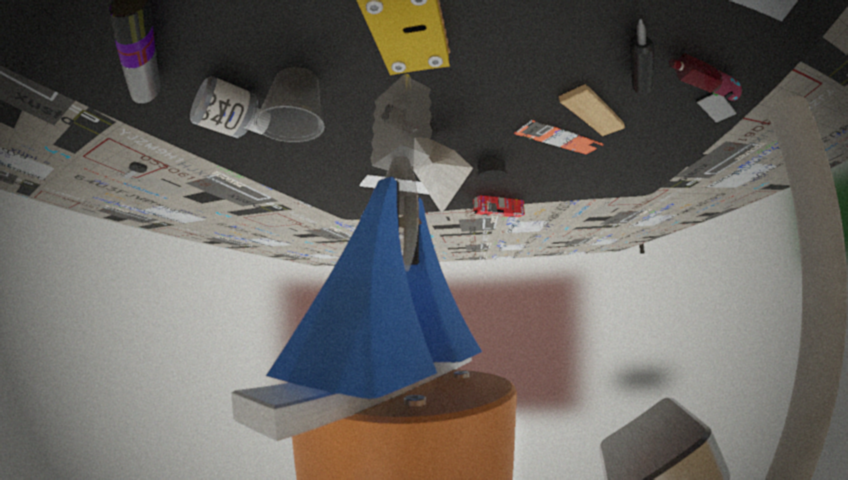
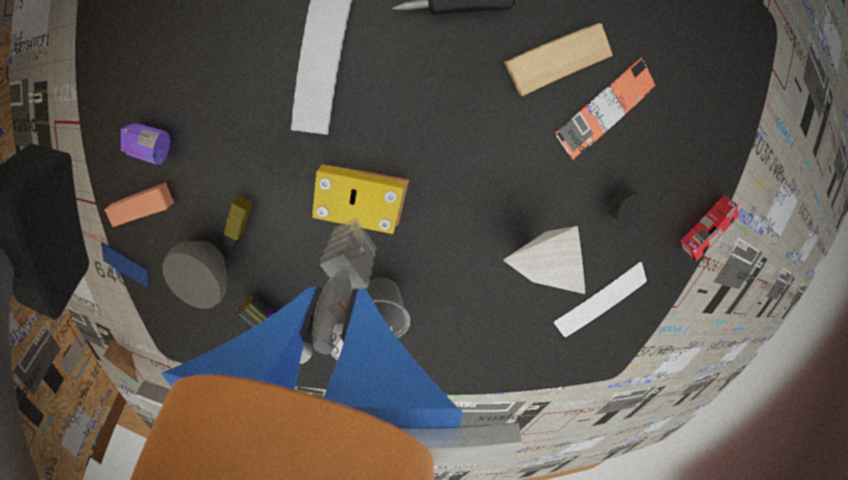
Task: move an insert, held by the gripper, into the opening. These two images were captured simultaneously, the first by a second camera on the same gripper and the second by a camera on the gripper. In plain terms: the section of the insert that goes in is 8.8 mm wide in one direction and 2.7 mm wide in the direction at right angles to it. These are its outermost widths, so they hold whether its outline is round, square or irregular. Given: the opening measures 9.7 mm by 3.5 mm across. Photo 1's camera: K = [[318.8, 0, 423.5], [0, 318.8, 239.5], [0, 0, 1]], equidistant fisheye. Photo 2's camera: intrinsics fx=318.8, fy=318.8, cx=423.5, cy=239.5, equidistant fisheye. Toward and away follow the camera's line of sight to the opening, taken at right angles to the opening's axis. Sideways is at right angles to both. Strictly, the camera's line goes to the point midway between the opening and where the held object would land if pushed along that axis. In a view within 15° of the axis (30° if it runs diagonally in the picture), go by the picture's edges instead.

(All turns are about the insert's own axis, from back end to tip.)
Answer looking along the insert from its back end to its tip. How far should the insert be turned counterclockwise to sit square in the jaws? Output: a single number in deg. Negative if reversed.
-26

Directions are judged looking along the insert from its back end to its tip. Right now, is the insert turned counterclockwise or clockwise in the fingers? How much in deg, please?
Counterclockwise, 26 degrees
